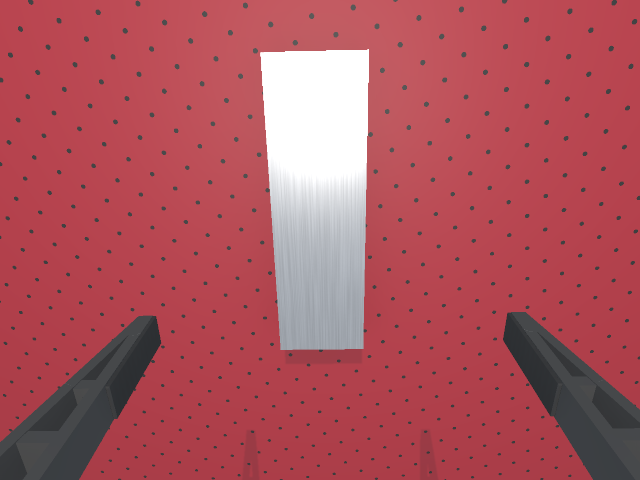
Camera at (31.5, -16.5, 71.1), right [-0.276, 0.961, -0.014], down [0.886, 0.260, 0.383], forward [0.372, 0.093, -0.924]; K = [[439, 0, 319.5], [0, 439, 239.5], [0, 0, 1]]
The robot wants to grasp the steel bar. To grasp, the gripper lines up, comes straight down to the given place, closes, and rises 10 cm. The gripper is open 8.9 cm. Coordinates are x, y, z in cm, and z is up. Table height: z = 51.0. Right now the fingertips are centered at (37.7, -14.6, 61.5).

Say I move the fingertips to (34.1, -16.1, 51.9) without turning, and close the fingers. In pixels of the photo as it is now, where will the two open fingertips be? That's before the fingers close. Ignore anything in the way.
(213, 124) and (422, 120)

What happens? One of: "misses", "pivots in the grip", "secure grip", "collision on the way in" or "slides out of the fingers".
pivots in the grip
